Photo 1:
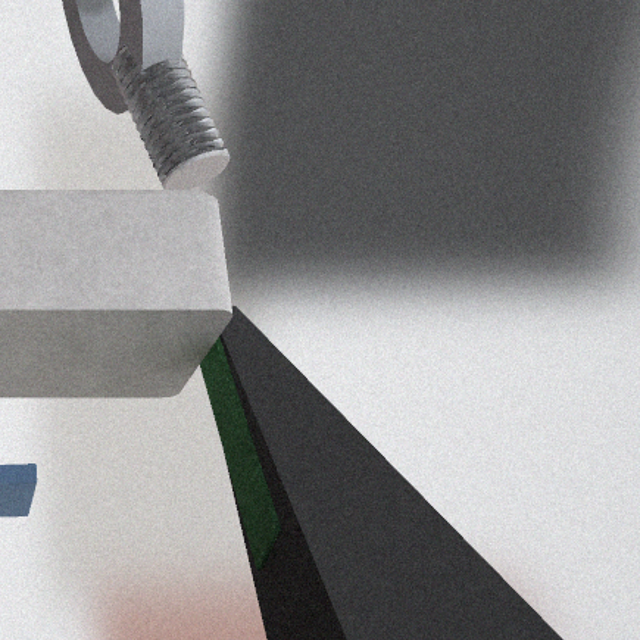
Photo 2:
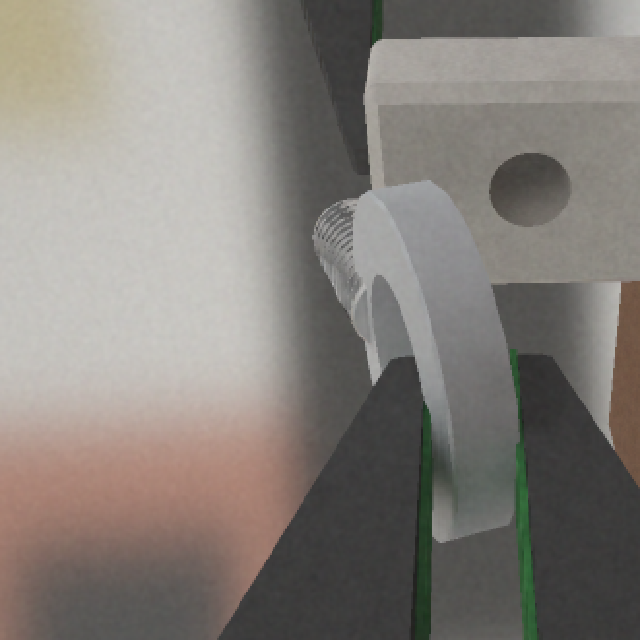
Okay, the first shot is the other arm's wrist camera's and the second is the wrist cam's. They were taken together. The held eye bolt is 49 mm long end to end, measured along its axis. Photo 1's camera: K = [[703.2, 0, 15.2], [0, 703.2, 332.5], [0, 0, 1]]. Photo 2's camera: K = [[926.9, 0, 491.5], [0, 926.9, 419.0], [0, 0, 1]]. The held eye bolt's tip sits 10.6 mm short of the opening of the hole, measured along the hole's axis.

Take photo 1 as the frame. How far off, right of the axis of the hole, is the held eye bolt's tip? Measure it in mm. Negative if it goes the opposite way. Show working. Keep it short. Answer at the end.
Leading end at [196, 174], hole at [30, 243]
Gap along the axis ≈ 10.6 mm
Pushed straight in, it lands at [204, 242]
Its miss has a component of 173.8 px right
Scale that way ≈ 7.73 px/mm
Offset = 173.8 / 7.73 = 22.5 mm
So: 22.5
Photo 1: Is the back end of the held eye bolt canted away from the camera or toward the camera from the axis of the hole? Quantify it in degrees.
toward, 10°
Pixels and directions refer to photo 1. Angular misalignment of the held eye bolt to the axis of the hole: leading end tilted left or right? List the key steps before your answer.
Leading end at [196, 174]
20 mm back along its center line: [142, 55]
If it were straight, that would be at [183, 61]
The difference has a component of 41.9 px left
At about 7.04 px/mm, that's 41.9 / 7.04 = 6.0 mm
Its back end leans asin(6.0 / 20) = 17° that way, so its leading end points right
So: right
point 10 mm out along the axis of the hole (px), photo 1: [30, 179]
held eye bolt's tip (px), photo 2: [351, 234]
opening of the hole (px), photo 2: [530, 190]
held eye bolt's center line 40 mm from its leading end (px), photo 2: [454, 411]
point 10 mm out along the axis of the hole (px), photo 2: [534, 231]
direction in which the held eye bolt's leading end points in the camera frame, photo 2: [-0.35, -0.55, 0.76]
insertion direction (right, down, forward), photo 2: [-0.03, -0.69, 0.73]
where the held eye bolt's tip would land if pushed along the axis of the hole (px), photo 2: [358, 191]
